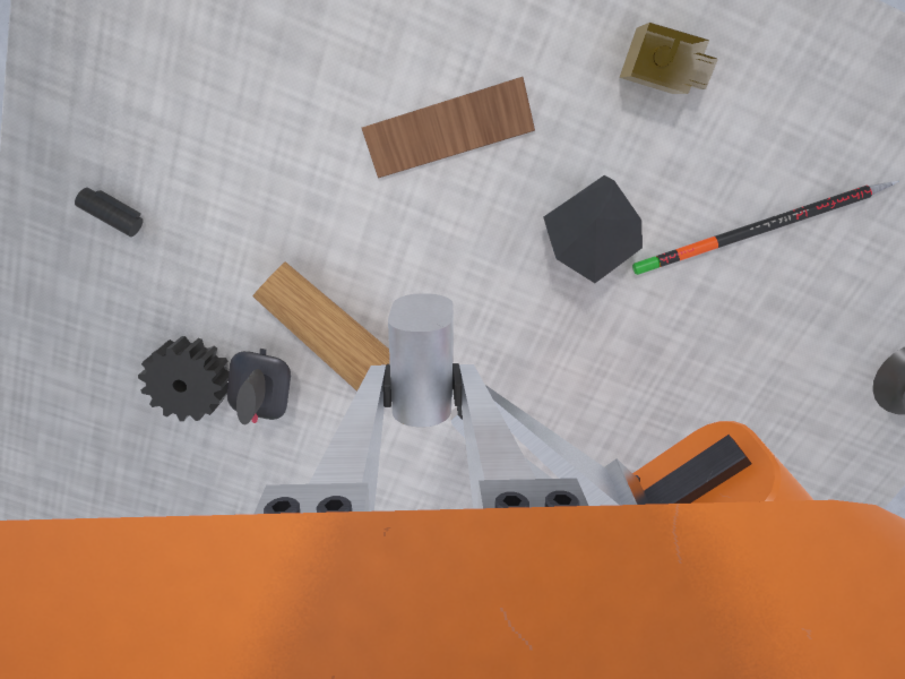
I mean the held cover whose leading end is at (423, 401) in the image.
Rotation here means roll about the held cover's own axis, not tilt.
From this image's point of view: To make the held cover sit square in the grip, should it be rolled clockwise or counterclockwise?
Counterclockwise
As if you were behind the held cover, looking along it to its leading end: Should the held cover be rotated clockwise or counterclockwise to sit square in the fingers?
Counterclockwise
